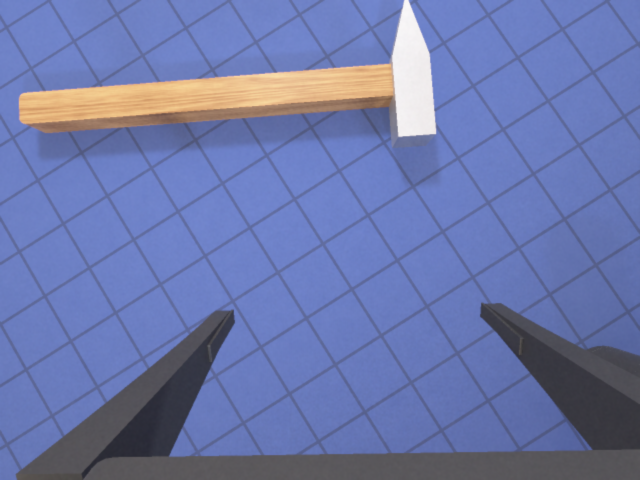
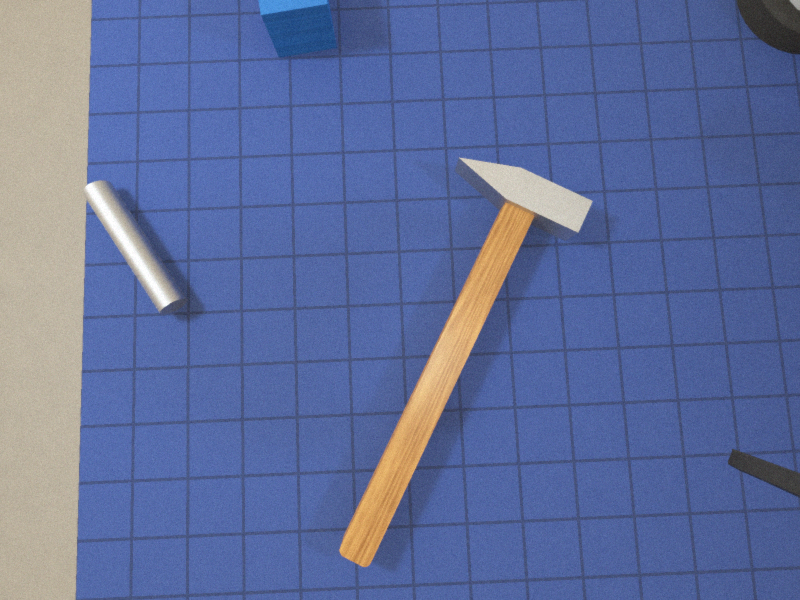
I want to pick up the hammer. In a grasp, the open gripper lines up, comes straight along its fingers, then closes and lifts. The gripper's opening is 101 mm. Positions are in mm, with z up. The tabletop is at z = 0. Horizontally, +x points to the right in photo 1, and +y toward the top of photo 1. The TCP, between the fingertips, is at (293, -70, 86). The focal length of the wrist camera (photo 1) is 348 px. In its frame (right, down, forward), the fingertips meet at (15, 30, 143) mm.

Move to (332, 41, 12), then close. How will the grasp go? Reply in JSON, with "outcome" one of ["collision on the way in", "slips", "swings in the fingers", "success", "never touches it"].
{"outcome": "success"}

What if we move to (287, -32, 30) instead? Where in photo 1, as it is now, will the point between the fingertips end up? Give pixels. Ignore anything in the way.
(337, 231)

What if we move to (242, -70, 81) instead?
(235, 310)
